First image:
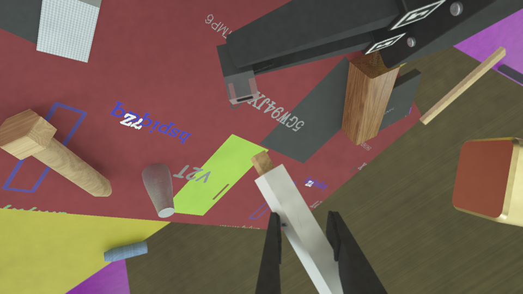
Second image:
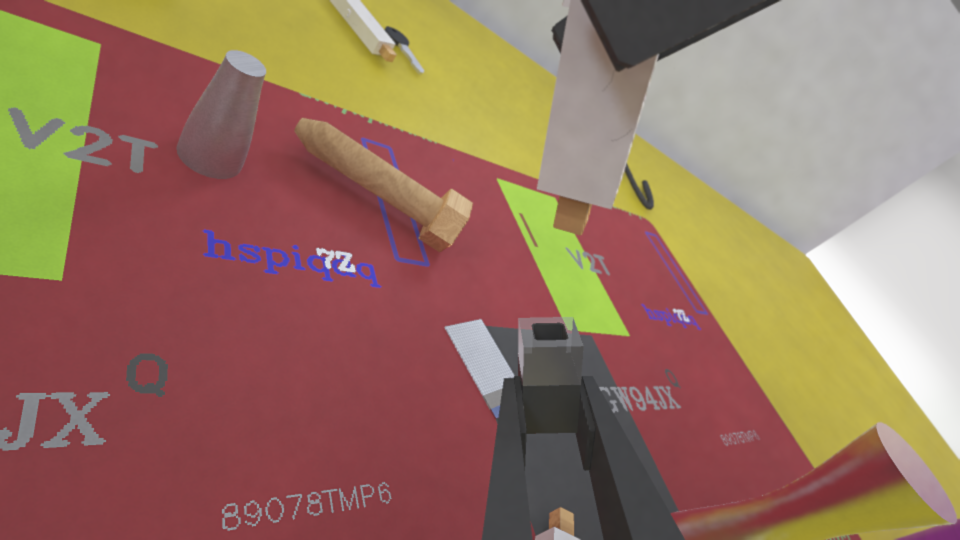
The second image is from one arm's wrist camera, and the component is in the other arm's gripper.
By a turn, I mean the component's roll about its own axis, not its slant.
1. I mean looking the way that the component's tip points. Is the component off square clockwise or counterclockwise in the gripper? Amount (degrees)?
clockwise, 19°
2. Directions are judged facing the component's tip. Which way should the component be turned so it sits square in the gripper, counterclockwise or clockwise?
clockwise
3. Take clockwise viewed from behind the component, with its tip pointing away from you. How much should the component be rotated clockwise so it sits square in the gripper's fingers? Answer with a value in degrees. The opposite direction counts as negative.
-19
